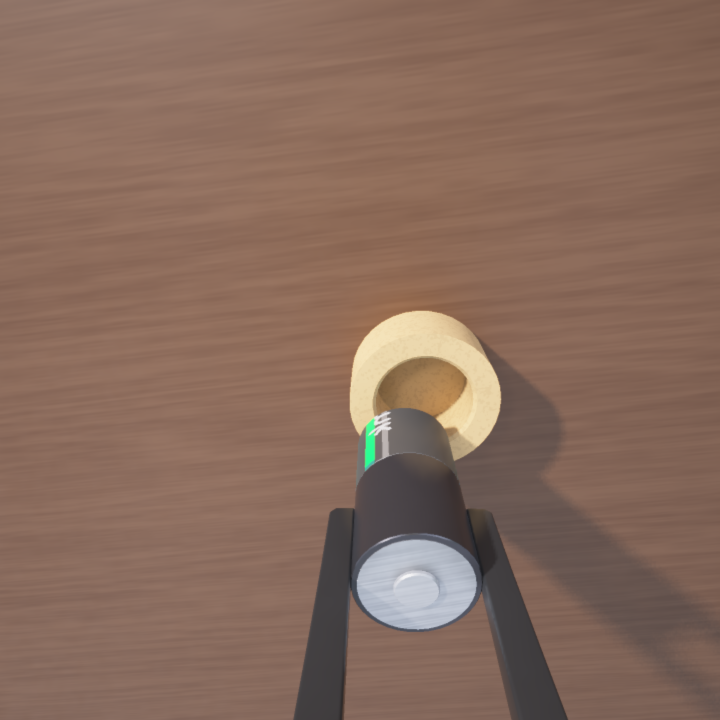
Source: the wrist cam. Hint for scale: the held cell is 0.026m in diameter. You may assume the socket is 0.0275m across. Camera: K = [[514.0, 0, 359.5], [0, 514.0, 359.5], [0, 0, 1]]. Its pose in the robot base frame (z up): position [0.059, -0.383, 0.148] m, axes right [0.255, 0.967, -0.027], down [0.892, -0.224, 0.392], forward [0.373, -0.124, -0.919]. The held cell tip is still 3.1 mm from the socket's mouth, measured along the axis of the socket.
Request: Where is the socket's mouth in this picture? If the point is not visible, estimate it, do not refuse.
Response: [424, 403]

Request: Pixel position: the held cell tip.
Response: [403, 447]

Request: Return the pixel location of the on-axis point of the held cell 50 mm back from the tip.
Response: [416, 586]

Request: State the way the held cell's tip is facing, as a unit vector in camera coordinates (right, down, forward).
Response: [0.03, -0.39, 0.92]

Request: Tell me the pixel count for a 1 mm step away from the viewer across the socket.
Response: 3.1

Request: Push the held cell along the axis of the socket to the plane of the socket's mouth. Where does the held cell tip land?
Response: [402, 441]

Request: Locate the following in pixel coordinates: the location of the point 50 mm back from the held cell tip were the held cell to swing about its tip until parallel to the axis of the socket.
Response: [416, 586]

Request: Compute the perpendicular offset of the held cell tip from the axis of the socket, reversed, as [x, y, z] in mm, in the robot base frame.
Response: [-10.5, 8.7, 0.0]

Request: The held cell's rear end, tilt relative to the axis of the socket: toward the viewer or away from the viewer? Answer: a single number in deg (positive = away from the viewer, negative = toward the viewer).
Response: 0

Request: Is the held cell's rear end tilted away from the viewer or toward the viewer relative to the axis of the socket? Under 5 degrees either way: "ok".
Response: ok

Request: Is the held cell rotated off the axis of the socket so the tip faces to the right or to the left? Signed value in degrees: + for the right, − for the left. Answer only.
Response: 0

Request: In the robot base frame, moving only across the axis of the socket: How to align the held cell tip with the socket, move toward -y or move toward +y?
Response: +y

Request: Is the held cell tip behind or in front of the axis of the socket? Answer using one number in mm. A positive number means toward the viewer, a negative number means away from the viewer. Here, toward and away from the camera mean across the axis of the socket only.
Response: -11.4

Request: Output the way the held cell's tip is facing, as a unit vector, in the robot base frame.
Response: [0.00, 0.00, -1.00]

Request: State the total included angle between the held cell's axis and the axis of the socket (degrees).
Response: 0 degrees
